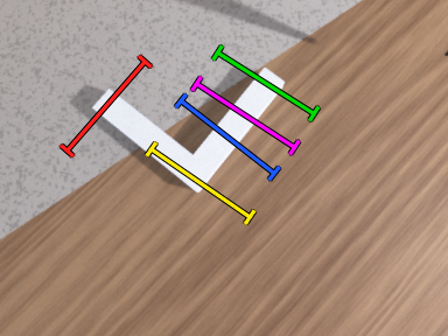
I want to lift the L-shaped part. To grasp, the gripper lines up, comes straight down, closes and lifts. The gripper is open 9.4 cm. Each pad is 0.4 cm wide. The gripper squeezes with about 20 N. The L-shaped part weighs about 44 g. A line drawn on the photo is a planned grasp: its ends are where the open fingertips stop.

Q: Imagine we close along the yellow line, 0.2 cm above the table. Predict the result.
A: A finger hits the L-shaped part on the way in.
